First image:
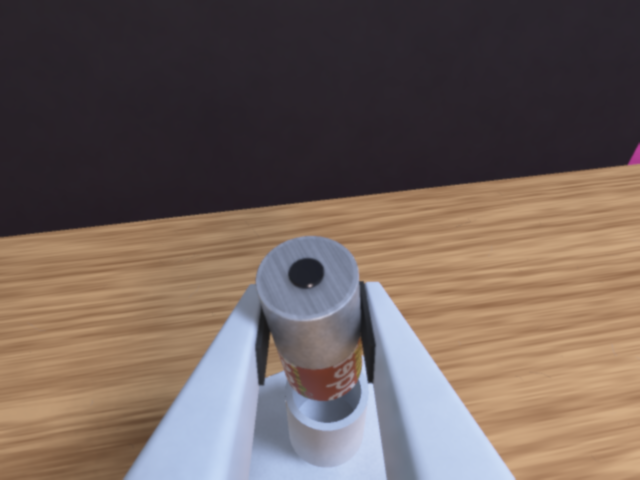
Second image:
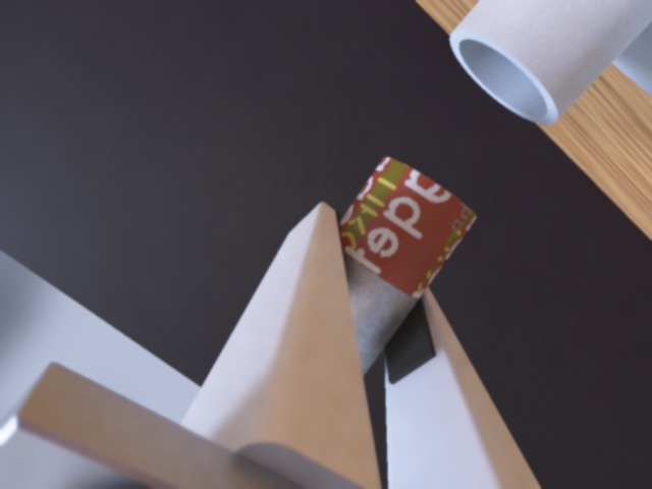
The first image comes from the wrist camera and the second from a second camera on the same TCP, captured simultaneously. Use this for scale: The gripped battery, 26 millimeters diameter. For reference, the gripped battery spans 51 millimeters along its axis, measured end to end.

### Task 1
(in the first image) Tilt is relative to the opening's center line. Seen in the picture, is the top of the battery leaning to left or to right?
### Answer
left
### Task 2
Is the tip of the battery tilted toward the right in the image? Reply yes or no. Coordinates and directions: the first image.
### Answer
yes
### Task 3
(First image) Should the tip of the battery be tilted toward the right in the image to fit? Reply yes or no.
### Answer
no
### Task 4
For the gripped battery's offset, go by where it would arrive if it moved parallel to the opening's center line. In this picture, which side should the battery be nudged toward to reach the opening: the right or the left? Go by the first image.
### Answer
It should be nudged toward the right.
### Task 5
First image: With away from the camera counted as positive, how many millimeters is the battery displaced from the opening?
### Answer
-7 mm
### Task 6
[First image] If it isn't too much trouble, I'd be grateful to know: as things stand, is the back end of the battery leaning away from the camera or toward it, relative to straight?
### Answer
Toward
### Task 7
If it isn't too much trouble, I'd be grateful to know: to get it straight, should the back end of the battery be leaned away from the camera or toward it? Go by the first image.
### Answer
Away
